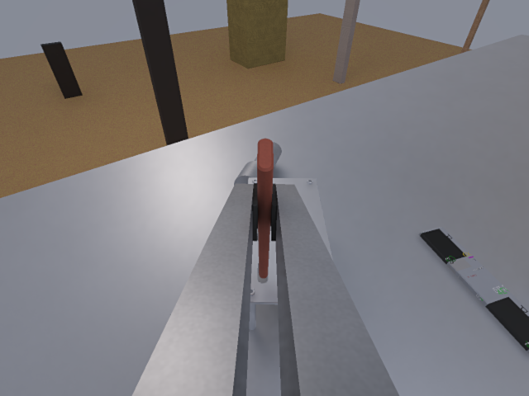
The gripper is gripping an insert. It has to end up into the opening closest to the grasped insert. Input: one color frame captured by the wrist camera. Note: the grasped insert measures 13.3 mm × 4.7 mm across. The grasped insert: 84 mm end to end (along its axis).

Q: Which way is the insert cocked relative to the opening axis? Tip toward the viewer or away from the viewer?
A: Away

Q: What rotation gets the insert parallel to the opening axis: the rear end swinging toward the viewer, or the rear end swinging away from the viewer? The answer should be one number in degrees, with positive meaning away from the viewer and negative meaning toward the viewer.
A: 13

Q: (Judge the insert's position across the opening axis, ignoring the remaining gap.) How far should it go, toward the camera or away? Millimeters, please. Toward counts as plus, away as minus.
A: -3 mm

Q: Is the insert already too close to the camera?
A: Yes

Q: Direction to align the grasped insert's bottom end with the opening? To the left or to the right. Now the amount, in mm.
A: 0 mm

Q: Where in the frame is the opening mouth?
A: x=262, y=271

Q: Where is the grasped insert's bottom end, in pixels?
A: x=263, y=266

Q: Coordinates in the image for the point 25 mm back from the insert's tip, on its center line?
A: x=263, y=244

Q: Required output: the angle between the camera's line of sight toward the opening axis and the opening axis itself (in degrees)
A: 35

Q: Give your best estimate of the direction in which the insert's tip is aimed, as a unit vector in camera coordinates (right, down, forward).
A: [-0.01, 0.58, 0.81]

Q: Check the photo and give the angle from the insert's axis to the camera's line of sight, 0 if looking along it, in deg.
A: 23

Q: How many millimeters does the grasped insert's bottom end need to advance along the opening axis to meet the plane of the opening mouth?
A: 9 mm

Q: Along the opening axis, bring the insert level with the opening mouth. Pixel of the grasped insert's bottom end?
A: x=263, y=276

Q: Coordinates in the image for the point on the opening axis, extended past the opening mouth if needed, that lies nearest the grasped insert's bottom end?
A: x=263, y=261

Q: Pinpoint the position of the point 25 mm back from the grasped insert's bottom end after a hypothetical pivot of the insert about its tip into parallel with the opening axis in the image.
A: x=263, y=234

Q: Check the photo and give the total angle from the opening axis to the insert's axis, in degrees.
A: 13
